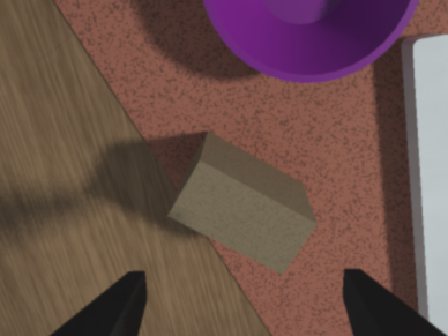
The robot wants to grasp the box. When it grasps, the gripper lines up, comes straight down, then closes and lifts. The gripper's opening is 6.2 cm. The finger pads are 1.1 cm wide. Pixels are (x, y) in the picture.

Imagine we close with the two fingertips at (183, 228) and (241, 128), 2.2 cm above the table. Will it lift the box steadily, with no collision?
Yes
